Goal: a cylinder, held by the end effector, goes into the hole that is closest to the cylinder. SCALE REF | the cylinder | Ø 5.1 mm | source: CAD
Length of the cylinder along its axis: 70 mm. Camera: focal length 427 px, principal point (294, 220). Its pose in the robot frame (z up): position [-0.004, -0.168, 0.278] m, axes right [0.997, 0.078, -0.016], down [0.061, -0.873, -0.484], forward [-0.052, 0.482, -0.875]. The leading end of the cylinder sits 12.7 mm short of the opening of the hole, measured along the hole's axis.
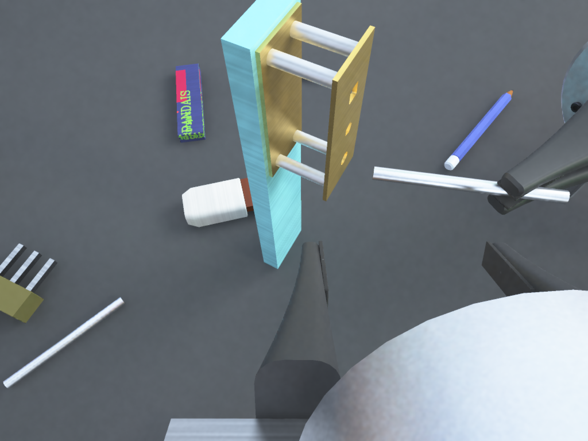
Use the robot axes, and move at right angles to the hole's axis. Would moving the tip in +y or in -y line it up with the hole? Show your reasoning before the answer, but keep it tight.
Move down in the image ≈ -1.0 mm, along [-0.33, -0.74, -0.59]
Move away from the camera ≈ 0.8 mm, along [0.24, 0.54, -0.81]
y: -1.0 × -0.74 + 0.8 × 0.54 = 1.2 mm
So: +y

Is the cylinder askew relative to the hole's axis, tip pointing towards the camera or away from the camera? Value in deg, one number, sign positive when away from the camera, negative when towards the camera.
-12

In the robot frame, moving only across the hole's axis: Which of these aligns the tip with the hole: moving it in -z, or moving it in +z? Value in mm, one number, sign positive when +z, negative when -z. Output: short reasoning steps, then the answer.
Move down in the image ≈ -1.0 mm, along [-0.33, -0.74, -0.59]
Move away from the camera ≈ 0.8 mm, along [0.24, 0.54, -0.81]
z: -1.0 × -0.59 + 0.8 × -0.81 = -0.1 mm
So: -0.1

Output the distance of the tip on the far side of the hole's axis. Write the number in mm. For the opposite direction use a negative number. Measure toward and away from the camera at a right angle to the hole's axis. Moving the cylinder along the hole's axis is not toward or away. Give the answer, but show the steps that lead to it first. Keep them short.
Tip at (373, 173), hole at (344, 158)
Gap along the axis ≈ 12.7 mm
Pushed straight in, it lands at (342, 160)
Its miss has a component of 0.4 px towards the camera
Scale that way ≈ 0.51 px/mm
Offset = 0.4 / 0.51 = 0.8 mm
So: -0.8

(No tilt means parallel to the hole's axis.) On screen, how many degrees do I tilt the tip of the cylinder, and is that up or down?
15°, up

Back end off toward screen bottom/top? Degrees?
Toward screen top, 15°

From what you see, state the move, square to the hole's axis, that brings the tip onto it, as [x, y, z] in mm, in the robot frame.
[0.5, 1.2, -0.1]

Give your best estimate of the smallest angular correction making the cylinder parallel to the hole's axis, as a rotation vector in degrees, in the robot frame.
[0, 0, -19]
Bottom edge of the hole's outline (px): (341, 164)
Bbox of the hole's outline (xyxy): [341, 151, 347, 164]
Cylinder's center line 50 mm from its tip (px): (508, 189)
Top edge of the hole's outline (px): (347, 151)
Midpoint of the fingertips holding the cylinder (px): (502, 195)
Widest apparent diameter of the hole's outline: 14 px
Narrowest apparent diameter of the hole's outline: 3 px
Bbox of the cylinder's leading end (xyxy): [372, 166, 374, 179]
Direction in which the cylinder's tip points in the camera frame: [-0.99, -0.14, 0.09]
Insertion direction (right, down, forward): [-0.88, -0.41, 0.24]
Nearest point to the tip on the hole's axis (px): (374, 170)
